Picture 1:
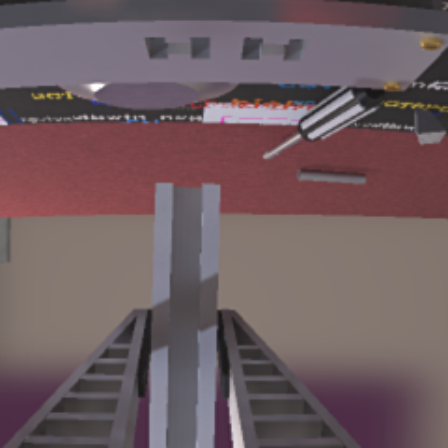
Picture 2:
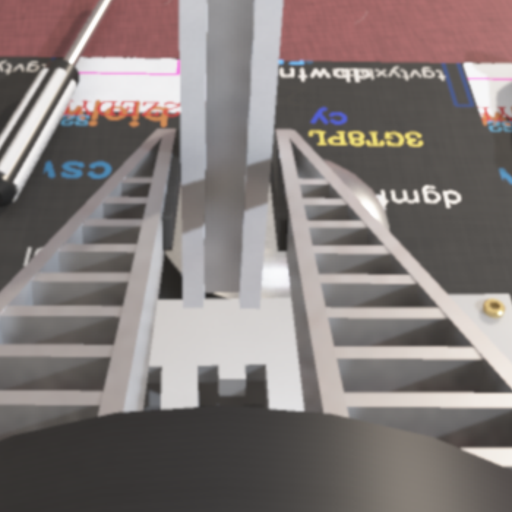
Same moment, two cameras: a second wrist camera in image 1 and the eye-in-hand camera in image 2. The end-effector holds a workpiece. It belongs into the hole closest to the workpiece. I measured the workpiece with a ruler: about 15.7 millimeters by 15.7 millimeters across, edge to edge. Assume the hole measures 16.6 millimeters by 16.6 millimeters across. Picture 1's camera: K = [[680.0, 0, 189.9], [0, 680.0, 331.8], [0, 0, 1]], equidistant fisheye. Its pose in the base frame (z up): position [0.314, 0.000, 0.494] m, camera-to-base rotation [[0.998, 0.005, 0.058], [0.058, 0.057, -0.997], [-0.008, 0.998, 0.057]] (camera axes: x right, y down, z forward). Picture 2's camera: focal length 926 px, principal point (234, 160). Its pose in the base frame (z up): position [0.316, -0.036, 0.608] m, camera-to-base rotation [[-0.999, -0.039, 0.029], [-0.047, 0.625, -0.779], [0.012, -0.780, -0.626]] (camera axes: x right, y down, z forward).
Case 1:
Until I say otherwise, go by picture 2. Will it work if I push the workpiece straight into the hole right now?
No. Swing the workpiece's tail end 3 degrees away from the viewer, pivoting on its tip. Move the workpiece 3 mm to the right. Then slide it straight in.
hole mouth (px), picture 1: (178, 48)
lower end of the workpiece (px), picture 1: (187, 190)
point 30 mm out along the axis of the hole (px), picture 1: (177, 157)
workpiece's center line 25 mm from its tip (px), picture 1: (185, 288)
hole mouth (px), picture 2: (233, 393)
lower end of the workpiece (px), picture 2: (221, 278)
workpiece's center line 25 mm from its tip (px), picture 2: (224, 192)
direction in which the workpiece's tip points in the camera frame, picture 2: [-0.03, 0.74, 0.67]
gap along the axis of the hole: 39 mm
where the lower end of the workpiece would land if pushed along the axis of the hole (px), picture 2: (221, 393)
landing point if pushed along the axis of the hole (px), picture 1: (189, 48)
